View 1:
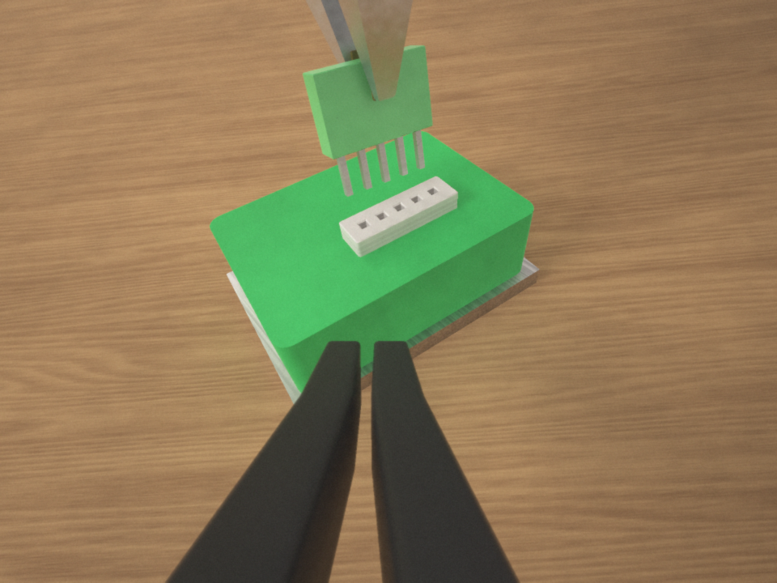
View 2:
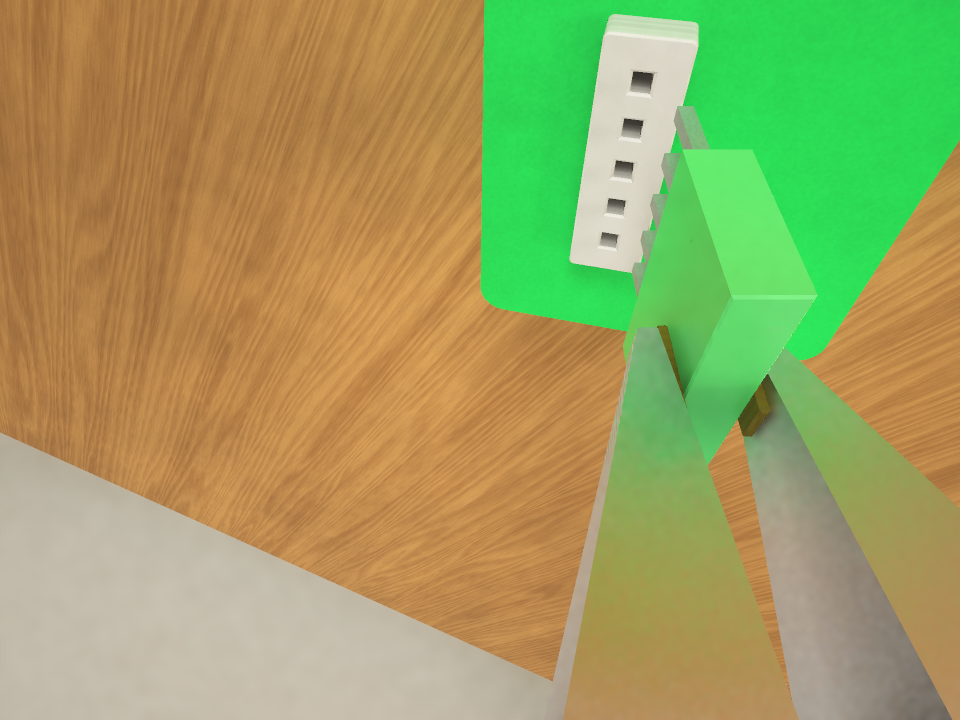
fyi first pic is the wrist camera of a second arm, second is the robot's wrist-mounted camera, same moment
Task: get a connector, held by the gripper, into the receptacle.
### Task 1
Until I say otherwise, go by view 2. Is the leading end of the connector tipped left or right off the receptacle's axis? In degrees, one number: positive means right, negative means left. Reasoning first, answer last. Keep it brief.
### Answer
Leading end at (658, 199)
30 mm back along its center line: (695, 335)
If it were straight, that would be at (647, 320)
The difference has a component of 51.7 px right
At about 7.41 px/mm, that's 51.7 / 7.41 = 7.0 mm
Its rear end leans asin(7.0 / 30) = 13° that way, so its leading end points left
Answer: -13
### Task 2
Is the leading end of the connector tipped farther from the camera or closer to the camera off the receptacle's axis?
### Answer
Closer
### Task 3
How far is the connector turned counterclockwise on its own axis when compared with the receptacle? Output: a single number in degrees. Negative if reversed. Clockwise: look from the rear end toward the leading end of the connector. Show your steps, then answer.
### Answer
Across its leading end, its midline runs from (651, 199) to (665, 199)
Matched to the receptacle, that would run from (651, 199) to (665, 199)
So it's rolled about 0°
Answer: 0
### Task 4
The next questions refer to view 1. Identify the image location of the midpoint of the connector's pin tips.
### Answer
(386, 180)
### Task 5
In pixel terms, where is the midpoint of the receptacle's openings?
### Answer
(399, 206)
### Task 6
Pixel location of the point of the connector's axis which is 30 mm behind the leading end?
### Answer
(371, 96)
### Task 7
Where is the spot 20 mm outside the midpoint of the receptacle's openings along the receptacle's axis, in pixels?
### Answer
(394, 161)
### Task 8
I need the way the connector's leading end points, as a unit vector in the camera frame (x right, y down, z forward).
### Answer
[0.16, 0.80, 0.58]
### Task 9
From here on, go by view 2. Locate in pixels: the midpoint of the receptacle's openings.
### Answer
(623, 171)
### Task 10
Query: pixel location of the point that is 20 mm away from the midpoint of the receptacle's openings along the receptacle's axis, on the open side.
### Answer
(612, 236)
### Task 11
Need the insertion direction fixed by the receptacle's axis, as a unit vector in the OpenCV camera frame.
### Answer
[0.24, -0.73, 0.64]
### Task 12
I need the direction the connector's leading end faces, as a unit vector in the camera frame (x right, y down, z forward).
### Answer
[0.00, -0.80, 0.60]
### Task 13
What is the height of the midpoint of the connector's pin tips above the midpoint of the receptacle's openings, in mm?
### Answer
8.7 mm
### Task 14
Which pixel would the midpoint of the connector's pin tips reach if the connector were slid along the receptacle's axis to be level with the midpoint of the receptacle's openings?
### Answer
(661, 172)
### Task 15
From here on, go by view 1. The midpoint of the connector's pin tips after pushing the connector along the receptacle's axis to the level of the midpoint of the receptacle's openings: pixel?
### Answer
(388, 199)
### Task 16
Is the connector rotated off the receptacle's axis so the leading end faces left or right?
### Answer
Right
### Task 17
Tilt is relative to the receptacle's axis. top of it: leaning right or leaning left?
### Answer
left
